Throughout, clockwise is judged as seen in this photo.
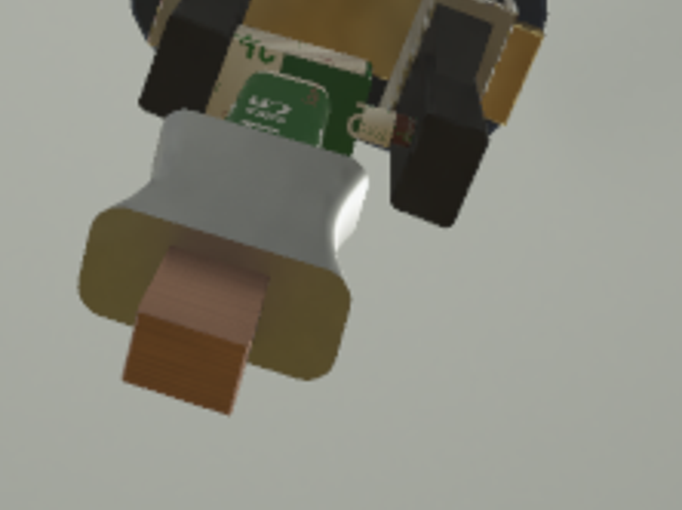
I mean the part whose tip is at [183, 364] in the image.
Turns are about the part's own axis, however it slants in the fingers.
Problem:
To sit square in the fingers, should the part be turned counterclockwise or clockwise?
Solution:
clockwise
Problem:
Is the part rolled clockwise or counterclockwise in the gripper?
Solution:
counterclockwise
